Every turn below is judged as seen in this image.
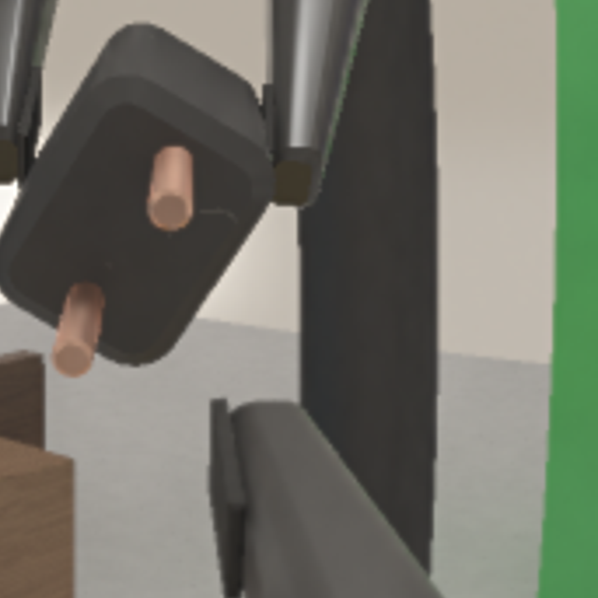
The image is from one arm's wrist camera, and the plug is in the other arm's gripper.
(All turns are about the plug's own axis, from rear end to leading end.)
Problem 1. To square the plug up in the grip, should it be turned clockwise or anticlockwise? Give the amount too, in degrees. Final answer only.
anticlockwise, 27 degrees
